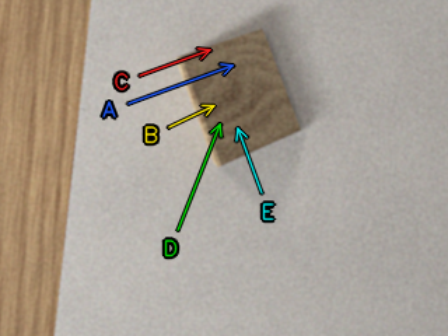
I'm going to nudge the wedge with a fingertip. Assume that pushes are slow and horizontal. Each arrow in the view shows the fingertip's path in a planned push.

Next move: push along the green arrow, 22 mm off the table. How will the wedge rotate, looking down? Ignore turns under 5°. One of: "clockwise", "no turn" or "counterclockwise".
counterclockwise
